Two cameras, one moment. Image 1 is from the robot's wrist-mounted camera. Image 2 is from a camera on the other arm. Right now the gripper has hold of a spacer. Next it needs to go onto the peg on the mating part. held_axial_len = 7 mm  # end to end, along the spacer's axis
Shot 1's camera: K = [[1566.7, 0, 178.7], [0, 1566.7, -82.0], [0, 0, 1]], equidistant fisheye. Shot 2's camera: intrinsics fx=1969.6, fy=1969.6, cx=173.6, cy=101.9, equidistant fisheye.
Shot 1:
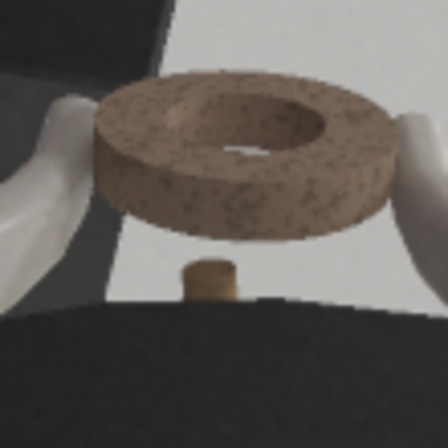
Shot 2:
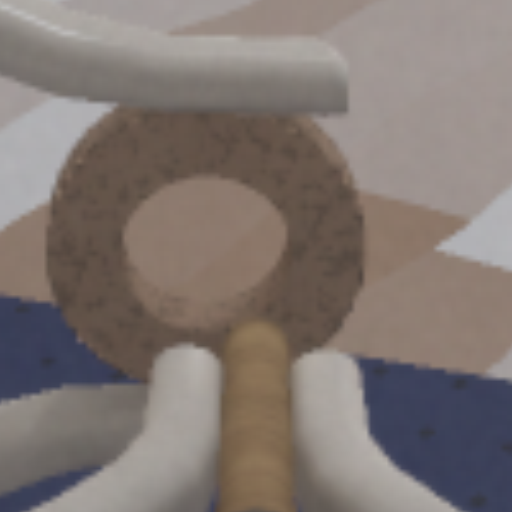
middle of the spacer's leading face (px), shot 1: x=242, y=178
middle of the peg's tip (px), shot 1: x=208, y=269
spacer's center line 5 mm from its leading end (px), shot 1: x=245, y=136
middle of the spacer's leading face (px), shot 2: x=206, y=255
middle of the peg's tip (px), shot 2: x=255, y=349
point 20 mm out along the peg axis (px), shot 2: x=255, y=283
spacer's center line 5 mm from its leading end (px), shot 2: x=205, y=234
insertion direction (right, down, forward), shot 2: [-0.04, 0.23, -0.97]
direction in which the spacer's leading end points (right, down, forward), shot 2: [0.00, 0.37, -0.93]
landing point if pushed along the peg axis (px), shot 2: x=203, y=296
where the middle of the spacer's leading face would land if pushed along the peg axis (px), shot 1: x=252, y=284
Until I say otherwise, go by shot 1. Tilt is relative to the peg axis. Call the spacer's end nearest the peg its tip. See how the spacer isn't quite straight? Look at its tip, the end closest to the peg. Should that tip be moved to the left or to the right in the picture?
Right
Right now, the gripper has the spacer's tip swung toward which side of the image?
Left
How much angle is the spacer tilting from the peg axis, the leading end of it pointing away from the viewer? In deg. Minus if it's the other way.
+3
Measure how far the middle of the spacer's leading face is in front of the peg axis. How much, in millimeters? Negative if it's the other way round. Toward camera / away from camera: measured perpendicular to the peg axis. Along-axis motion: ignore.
+5.6
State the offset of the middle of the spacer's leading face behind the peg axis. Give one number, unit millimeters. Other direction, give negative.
-5.6
